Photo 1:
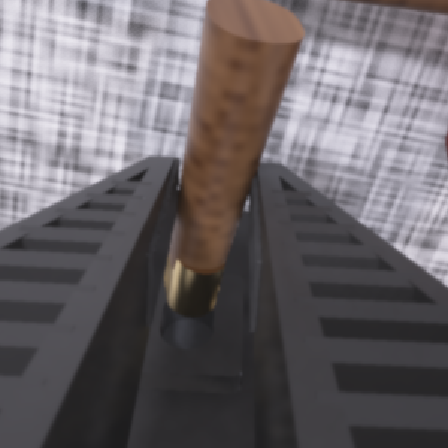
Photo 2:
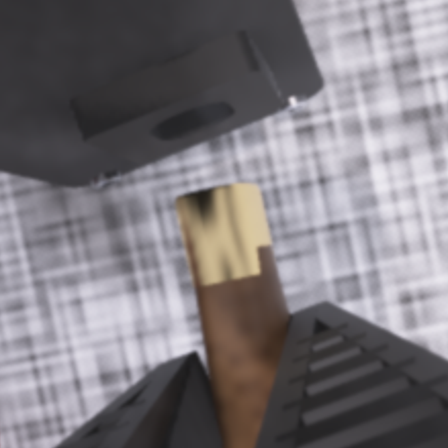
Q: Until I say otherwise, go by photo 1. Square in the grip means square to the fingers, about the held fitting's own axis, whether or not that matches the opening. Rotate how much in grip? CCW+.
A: -12°

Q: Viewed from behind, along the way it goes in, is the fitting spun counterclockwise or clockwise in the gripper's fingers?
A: counterclockwise

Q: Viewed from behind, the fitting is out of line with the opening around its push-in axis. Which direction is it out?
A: Counterclockwise

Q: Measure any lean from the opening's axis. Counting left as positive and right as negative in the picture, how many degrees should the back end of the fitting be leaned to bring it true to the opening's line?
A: 9°

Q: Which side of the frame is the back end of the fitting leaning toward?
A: Right

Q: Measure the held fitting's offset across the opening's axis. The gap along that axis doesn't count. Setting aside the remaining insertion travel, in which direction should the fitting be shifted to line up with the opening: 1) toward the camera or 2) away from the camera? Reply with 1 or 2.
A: 2
